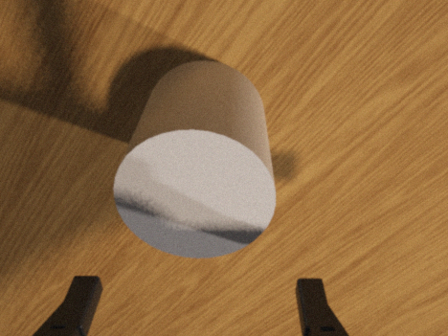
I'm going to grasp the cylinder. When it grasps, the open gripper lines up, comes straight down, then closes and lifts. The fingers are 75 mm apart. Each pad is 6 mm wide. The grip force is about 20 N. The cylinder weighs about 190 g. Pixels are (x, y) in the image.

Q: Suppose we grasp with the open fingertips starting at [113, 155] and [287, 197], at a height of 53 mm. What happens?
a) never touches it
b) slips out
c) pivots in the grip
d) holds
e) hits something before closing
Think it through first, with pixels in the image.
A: Way in: clear.
The fingers overlap it by 18 mm from their tips.
Width at the pads: 60 mm
Once gripped, the pads press on it head-on.
Weight: about 190 g
Center of mass: [201, 154], 1 mm horizontally from the middle of where it's gripped
The pads can hold that.
Answer: d
